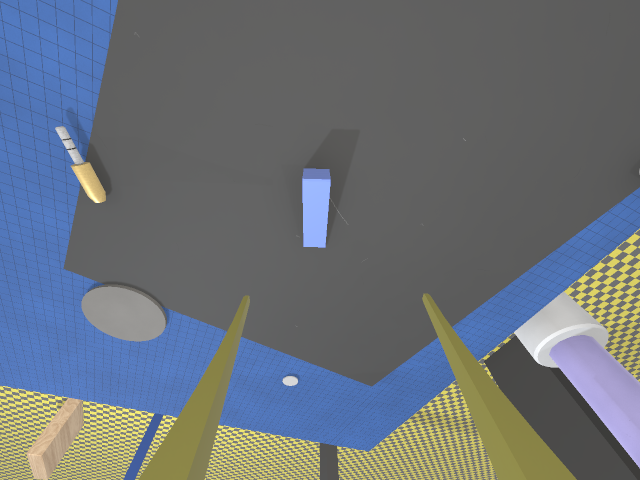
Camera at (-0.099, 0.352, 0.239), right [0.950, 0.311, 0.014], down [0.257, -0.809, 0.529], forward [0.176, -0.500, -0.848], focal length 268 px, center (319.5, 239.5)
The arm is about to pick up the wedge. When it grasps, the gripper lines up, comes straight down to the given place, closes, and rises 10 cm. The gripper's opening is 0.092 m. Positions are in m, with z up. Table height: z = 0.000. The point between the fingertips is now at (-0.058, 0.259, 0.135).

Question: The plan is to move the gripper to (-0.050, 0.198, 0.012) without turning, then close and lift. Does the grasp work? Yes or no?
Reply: No
